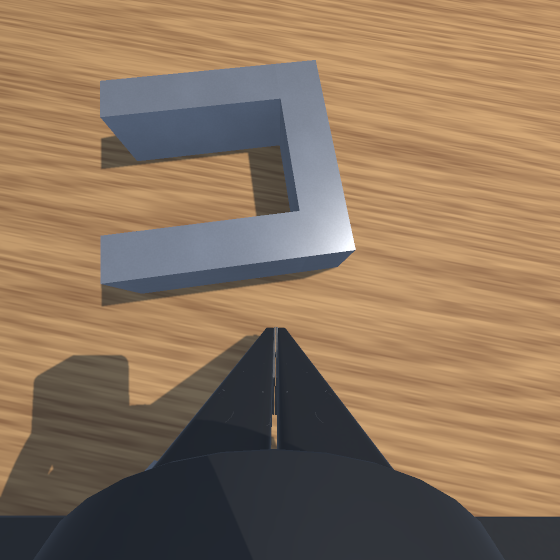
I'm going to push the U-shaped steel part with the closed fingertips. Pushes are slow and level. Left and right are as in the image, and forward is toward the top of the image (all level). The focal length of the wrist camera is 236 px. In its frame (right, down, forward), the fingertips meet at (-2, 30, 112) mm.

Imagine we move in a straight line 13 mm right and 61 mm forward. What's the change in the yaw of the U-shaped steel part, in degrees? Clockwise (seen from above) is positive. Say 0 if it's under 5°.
-14

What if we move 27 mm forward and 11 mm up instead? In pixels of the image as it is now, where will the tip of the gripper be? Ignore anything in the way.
(275, 283)

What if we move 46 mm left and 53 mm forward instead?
(186, 236)

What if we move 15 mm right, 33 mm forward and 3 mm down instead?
(304, 275)

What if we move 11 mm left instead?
(252, 342)

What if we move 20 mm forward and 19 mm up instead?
(275, 296)
